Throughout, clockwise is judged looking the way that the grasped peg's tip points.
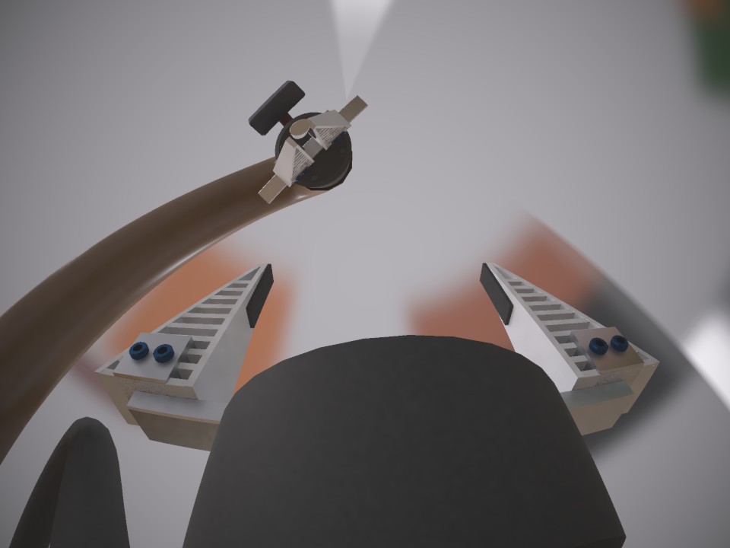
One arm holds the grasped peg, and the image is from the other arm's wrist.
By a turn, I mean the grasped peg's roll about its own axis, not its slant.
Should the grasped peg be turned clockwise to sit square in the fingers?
Yes
